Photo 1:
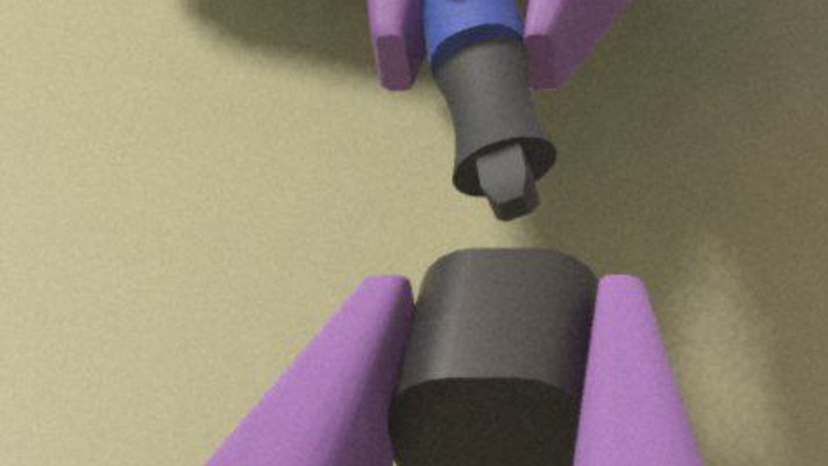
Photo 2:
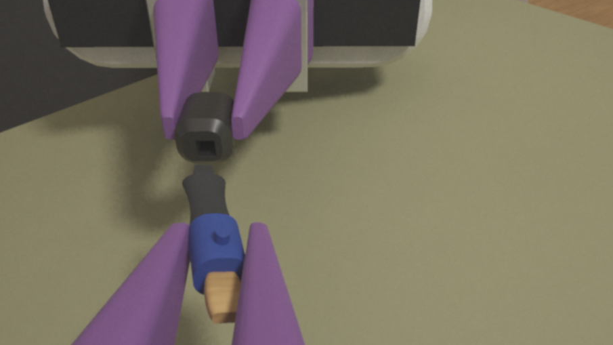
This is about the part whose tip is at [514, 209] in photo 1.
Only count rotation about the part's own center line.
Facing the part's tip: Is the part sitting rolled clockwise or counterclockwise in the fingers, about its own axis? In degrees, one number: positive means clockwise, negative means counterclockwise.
-13
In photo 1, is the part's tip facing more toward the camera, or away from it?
Toward
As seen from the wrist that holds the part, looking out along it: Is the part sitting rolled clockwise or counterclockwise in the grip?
Clockwise
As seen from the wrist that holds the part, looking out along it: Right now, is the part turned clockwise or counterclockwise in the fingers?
Clockwise
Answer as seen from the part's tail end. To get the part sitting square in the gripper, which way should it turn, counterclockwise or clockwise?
Counterclockwise
